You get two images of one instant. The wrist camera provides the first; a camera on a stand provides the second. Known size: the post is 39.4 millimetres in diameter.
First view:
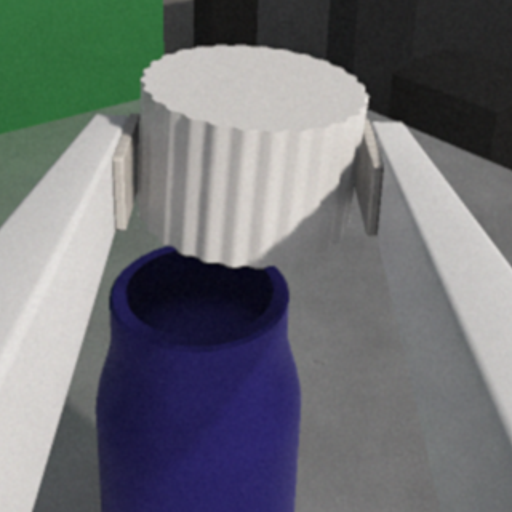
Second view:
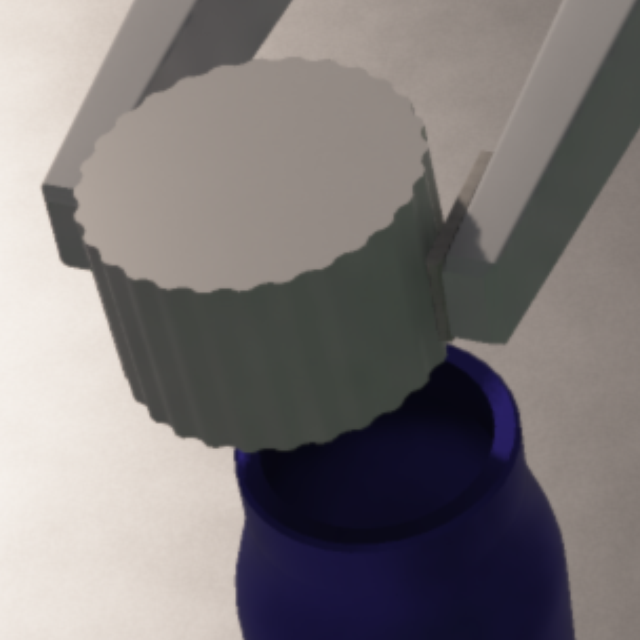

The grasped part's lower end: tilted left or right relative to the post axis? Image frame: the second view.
right
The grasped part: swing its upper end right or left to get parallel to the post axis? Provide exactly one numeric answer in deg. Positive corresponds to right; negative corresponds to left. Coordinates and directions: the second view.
2.5
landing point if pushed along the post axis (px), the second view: [312, 430]
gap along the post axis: 20 mm
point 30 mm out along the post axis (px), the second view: [350, 281]
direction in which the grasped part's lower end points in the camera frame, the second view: [0.09, 0.78, 0.62]
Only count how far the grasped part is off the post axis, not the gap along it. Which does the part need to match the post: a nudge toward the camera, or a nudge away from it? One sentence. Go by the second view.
It needs a nudge toward the camera.
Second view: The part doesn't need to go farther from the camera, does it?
No, it doesn't.
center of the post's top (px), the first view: [200, 288]
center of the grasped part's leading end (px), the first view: [244, 204]
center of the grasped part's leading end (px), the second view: [291, 326]
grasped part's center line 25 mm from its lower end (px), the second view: [255, 185]
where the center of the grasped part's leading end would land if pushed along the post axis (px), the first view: [241, 286]
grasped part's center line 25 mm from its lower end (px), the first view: [254, 96]
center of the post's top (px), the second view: [377, 436]
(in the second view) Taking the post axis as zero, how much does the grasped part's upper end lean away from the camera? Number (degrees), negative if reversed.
2.5
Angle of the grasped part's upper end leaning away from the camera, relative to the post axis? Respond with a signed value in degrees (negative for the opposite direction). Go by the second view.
2.5
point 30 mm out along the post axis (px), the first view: [200, 165]
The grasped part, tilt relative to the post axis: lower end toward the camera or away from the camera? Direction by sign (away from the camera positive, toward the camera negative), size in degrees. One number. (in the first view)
1.1
